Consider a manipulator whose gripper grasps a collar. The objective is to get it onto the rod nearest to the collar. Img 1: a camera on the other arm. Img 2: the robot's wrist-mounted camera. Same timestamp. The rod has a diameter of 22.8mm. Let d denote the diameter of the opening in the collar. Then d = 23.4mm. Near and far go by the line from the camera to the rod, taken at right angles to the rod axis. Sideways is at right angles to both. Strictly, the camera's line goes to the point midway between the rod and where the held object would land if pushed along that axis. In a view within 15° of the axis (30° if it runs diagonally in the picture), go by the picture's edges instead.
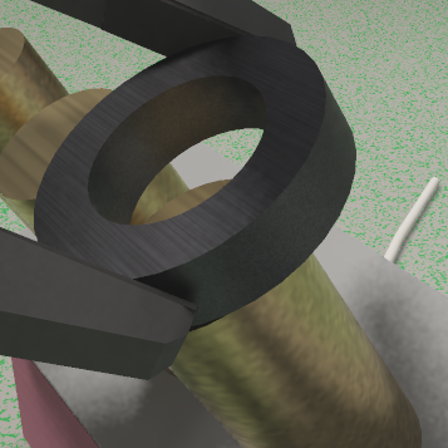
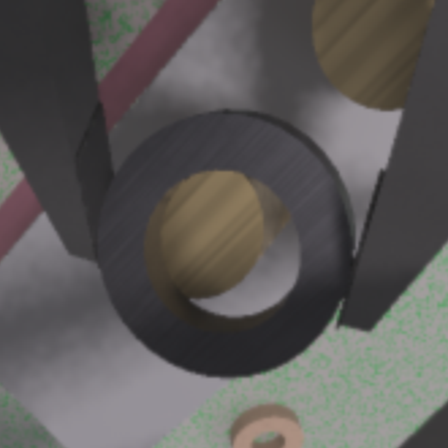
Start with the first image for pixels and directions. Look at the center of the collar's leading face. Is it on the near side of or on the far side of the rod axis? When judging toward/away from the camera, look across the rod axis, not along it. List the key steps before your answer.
The first image: leading end at (213, 198), rod at (198, 252)
The second image: leading end at (232, 242), rod at (192, 227)
Let g be the gap along the axis, d the offset away from the first image's camera, and s the offset to the right in the first image
s ≈ 5.3 mm
In the first image it looks 4.1 mm out along the axis: 0.76 g + 0.65 d - 0.02 s = 4.1
In the second image it looks -3.8 mm out along the axis: 0.29 g - 0.96 d + 0.06 s = -3.8
Solving: g = 1.5 mm, d = 4.7 mm
Answer: Far side
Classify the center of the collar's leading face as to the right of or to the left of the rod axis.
Right
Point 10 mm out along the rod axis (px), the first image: (156, 198)
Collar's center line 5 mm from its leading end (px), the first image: (193, 171)
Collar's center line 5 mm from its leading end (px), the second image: (226, 248)
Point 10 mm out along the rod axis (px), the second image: (177, 240)
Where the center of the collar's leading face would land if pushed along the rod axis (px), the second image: (234, 240)
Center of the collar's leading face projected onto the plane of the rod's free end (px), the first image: (218, 205)
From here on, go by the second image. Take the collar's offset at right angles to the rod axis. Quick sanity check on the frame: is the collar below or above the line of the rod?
Below
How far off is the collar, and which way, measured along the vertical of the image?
1.7 mm toward the bottom
